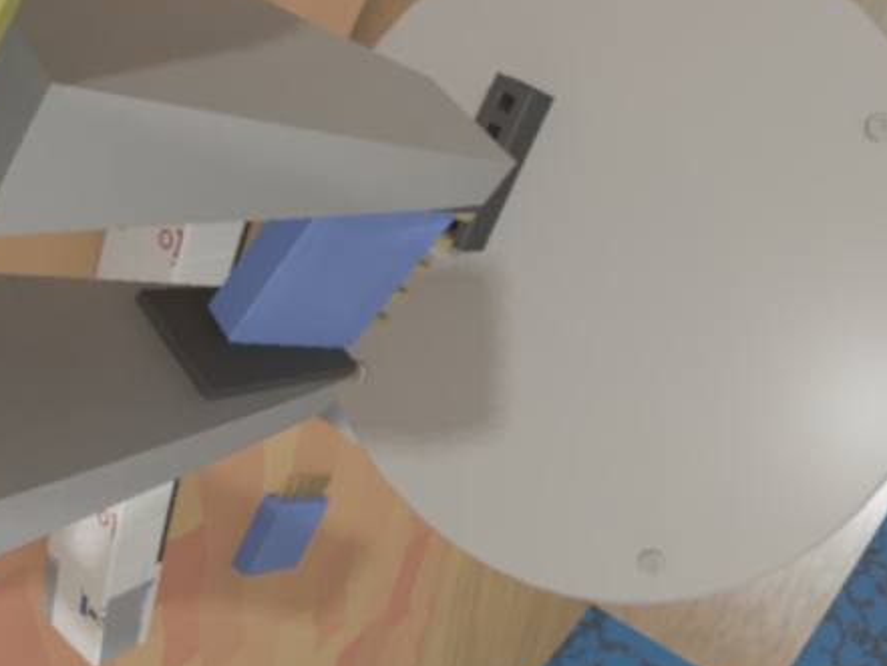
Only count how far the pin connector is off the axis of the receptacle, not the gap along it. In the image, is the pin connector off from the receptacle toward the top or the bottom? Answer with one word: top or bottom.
bottom
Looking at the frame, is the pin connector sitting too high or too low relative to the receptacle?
Too low
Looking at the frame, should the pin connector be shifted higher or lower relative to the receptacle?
Higher
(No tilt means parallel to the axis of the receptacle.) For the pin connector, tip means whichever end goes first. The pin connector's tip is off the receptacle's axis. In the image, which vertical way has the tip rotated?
Down
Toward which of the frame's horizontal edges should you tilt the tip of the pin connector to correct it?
Toward the top edge
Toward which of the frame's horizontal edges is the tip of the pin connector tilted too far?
Toward the bottom edge
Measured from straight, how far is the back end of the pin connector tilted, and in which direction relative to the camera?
4.8°, away from the camera
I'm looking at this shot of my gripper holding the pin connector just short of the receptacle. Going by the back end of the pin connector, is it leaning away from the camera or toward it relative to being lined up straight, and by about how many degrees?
Away from the camera, 4.8°
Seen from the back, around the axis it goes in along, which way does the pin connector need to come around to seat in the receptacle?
Counterclockwise
